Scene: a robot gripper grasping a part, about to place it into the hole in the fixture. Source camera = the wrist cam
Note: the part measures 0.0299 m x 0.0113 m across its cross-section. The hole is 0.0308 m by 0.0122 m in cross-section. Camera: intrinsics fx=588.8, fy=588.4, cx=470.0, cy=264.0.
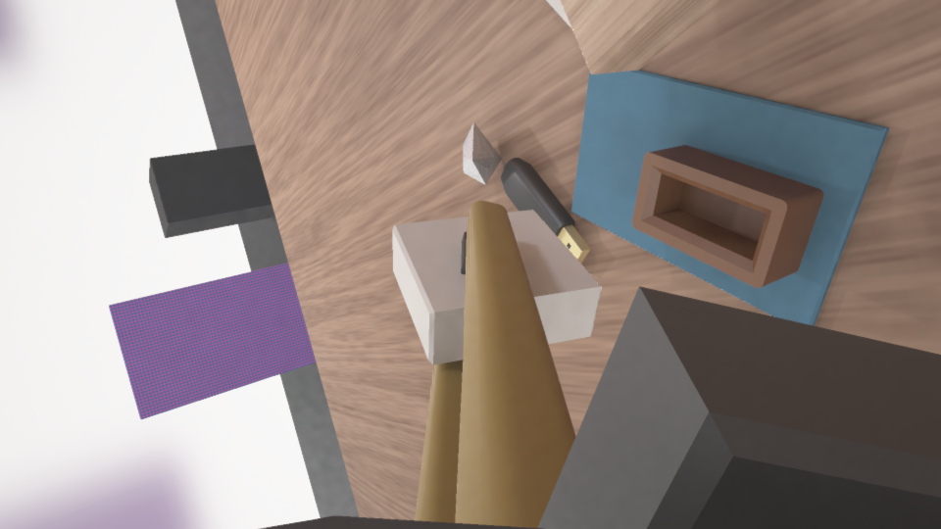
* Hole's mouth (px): (699, 216)
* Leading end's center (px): (562, 267)
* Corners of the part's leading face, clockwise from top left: (537, 213), (601, 287), (592, 330), (531, 252)
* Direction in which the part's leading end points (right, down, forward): [0.95, -0.13, 0.29]
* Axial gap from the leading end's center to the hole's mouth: 50 mm
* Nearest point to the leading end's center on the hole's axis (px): (544, 262)
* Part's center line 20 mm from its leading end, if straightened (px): (480, 293)
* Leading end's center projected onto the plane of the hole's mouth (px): (719, 218)

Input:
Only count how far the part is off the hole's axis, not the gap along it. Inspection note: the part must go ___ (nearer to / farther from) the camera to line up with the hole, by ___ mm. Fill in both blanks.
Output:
Farther from, 5 mm

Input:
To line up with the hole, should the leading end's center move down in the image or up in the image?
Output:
Up

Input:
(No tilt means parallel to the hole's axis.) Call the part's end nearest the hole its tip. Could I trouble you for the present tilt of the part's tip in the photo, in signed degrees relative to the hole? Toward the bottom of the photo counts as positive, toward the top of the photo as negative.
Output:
+8°

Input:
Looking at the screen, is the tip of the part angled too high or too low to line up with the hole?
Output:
Too low

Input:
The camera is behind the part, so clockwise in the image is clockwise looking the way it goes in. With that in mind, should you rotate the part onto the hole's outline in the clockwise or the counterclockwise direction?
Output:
Rotate it in the counterclockwise direction.

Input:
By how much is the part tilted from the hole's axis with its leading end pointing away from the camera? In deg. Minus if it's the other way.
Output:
-12

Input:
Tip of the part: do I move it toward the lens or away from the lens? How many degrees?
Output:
Away from the lens, 12°
